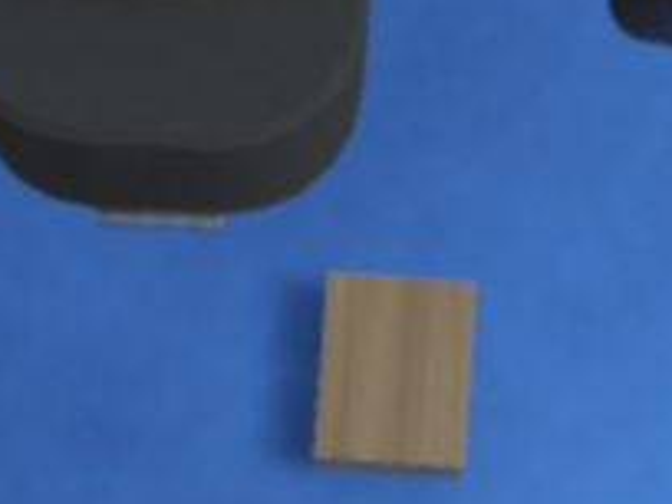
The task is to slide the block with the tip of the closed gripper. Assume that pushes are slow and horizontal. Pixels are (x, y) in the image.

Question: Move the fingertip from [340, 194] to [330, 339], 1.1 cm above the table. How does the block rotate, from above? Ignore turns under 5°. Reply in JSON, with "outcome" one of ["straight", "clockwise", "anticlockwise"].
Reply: {"outcome": "anticlockwise"}
